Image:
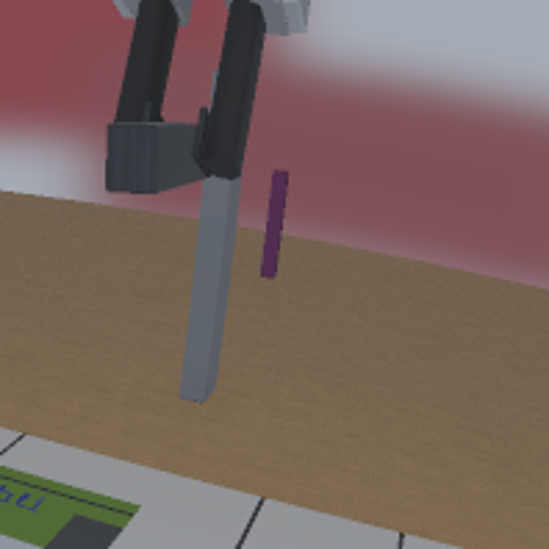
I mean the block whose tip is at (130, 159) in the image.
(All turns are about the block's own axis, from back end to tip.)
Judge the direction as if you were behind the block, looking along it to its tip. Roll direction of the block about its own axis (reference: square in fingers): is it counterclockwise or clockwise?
Clockwise
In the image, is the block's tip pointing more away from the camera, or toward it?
Toward
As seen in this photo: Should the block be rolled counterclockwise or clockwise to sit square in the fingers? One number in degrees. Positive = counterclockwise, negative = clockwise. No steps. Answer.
-5
